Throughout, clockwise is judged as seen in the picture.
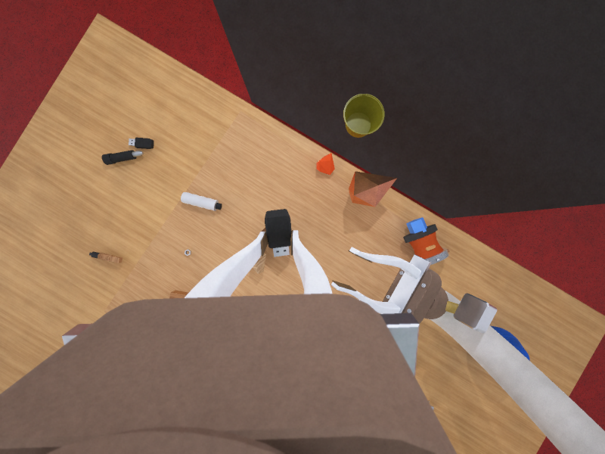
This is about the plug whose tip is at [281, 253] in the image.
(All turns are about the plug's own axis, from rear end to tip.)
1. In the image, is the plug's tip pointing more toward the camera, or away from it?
Away
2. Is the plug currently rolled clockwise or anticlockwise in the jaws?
Anticlockwise
